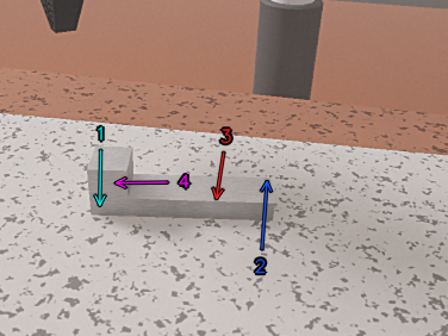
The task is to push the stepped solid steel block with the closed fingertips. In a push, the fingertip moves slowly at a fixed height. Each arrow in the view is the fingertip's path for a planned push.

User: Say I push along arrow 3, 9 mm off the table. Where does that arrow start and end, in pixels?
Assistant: From (223, 152) to (216, 198)

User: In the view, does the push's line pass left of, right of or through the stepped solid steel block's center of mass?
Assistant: Right of it

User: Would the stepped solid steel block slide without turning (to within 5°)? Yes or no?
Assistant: No
